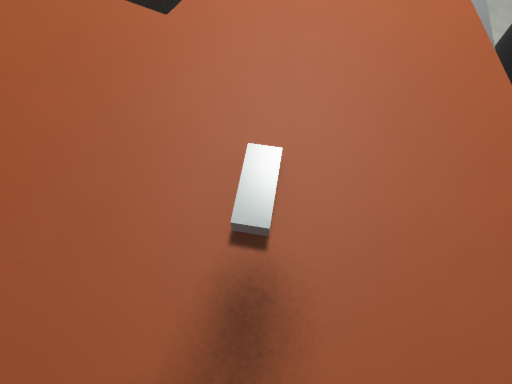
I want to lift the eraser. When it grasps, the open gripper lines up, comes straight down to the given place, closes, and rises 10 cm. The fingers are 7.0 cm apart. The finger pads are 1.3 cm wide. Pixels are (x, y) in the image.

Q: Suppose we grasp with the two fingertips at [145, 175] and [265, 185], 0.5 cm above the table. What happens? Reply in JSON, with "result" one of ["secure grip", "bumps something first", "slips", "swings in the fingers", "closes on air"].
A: {"result": "bumps something first"}
